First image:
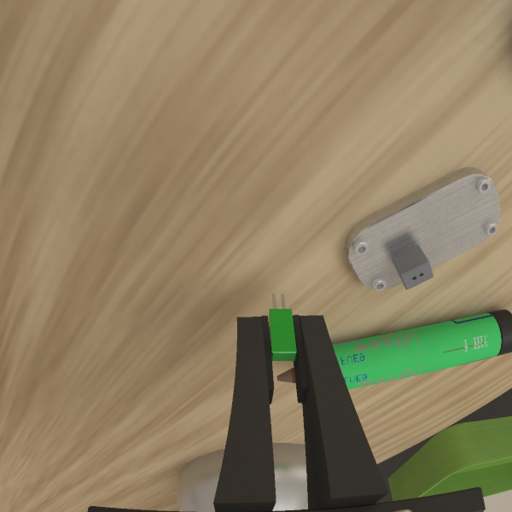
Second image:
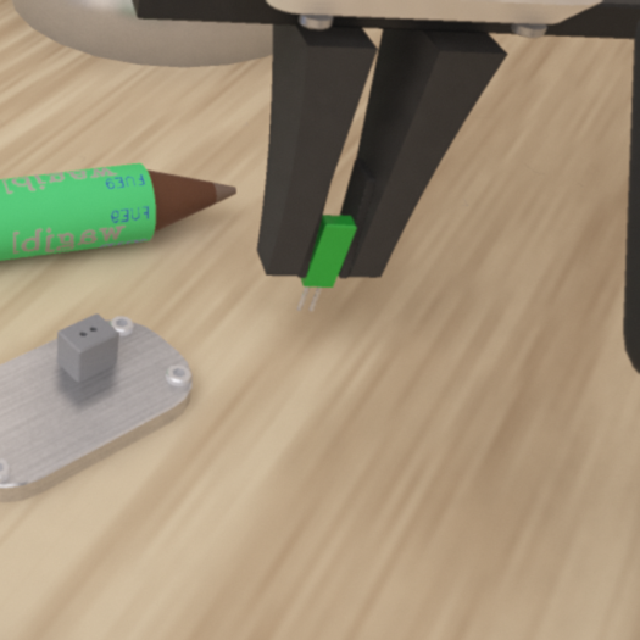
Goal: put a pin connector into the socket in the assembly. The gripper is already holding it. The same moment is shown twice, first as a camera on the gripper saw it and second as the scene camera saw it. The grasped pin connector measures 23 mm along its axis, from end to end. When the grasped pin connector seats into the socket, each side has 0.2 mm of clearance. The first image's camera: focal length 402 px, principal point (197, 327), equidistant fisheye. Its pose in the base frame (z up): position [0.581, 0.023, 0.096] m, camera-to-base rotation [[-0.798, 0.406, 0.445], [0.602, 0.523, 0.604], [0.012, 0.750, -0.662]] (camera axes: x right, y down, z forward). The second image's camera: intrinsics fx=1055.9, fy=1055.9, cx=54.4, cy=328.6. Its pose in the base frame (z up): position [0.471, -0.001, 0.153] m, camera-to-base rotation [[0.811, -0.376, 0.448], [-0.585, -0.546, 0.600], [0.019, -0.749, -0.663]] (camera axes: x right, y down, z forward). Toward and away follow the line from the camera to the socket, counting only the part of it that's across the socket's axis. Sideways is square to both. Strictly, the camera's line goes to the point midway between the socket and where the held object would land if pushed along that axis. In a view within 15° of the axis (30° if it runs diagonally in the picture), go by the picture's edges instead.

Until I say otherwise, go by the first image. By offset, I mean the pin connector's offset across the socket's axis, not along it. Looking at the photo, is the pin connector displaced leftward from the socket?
Yes
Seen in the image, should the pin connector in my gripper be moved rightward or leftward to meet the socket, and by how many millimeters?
Rightward, 41.0 mm
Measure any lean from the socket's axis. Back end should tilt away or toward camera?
away
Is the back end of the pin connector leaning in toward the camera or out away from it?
toward
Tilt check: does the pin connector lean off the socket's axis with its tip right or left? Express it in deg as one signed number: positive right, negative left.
3
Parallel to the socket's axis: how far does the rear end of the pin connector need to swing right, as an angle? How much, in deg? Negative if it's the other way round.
3
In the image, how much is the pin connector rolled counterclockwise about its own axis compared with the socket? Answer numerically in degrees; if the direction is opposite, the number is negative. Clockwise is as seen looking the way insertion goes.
-32
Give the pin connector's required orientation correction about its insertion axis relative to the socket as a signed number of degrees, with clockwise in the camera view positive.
-32°
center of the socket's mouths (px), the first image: (418, 276)
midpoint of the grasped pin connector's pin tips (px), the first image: (278, 294)
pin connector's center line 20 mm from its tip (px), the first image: (283, 347)
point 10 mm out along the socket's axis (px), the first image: (430, 300)
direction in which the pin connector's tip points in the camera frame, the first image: [0.08, -0.72, 0.69]
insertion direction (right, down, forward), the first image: [-0.01, -0.75, 0.66]
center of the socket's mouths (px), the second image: (88, 331)
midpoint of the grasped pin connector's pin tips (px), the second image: (305, 309)
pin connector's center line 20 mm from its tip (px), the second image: (334, 232)
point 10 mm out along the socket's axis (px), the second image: (90, 292)
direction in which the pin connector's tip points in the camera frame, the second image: [-0.11, 0.72, 0.69]
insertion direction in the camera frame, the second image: [-0.02, 0.75, 0.66]
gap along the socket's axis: 1.4 mm
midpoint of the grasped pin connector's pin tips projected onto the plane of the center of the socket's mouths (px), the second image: (304, 314)
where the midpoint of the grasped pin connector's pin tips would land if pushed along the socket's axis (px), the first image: (277, 291)
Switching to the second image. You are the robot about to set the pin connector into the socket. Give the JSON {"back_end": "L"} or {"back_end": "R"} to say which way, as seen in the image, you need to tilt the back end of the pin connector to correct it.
{"back_end": "L"}
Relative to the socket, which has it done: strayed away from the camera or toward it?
away
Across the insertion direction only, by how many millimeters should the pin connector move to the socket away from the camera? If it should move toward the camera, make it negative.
-14.4 mm
